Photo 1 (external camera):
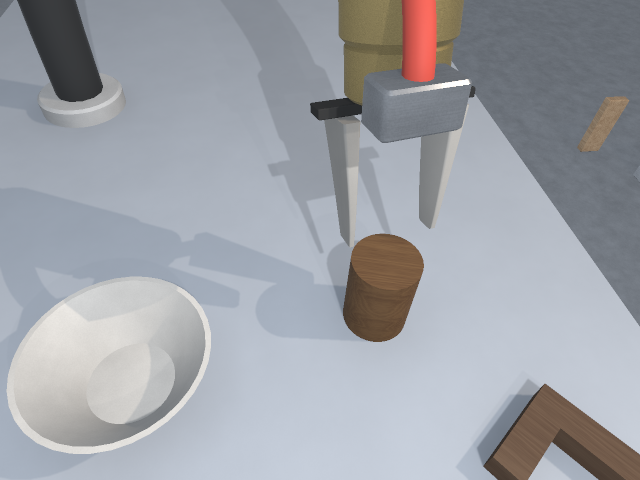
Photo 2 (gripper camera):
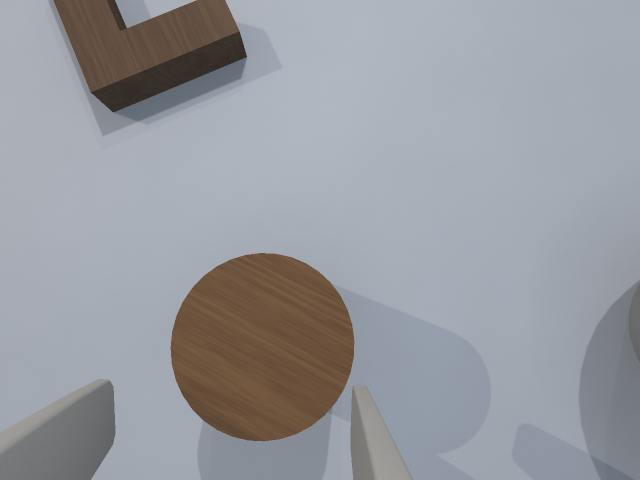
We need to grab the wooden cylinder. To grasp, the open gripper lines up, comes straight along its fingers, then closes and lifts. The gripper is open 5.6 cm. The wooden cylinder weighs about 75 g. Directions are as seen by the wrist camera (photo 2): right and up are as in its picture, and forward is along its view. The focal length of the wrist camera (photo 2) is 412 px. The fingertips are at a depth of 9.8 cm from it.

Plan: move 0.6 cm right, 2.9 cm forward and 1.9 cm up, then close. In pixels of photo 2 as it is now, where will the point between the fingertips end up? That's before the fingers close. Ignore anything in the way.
(271, 312)

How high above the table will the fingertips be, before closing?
5.1 cm

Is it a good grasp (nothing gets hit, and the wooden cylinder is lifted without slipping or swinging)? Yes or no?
Yes
